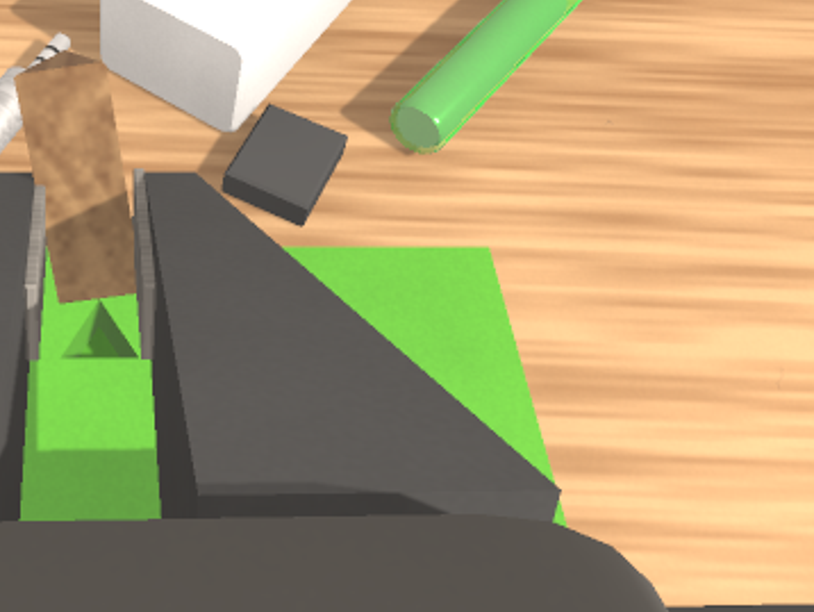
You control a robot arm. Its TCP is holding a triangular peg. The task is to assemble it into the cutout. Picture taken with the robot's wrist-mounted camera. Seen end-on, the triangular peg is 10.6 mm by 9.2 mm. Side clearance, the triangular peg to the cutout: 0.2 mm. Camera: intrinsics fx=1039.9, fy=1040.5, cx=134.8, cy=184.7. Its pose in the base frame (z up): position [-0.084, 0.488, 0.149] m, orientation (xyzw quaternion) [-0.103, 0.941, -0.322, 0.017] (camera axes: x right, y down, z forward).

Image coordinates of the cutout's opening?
(99, 337)

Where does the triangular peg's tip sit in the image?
(102, 287)

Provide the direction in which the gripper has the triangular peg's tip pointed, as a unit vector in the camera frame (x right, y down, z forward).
[0.15, 0.92, 0.36]

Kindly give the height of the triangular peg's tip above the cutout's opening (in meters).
0.0198 m

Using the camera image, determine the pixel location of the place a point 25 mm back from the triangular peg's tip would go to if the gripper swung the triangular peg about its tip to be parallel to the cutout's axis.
(104, 163)

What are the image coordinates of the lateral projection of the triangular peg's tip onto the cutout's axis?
(100, 261)

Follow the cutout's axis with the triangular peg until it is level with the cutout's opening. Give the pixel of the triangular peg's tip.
(101, 362)

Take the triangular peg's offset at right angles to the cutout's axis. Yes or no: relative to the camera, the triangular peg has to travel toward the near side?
No

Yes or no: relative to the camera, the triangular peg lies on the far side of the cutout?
No

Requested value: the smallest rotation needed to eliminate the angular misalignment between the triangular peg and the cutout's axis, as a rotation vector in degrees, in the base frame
[-28, -17, 0]

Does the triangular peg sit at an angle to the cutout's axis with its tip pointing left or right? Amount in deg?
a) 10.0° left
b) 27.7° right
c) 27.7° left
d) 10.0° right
d

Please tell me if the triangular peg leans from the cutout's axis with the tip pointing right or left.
right

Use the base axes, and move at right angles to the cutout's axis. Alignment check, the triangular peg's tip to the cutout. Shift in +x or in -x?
+x

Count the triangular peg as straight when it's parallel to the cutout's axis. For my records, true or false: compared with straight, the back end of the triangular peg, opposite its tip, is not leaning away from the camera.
False

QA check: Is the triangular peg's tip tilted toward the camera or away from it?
The tip is tilted 31.1° toward the camera.

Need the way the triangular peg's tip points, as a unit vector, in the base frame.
[-0.28, 0.46, -0.84]
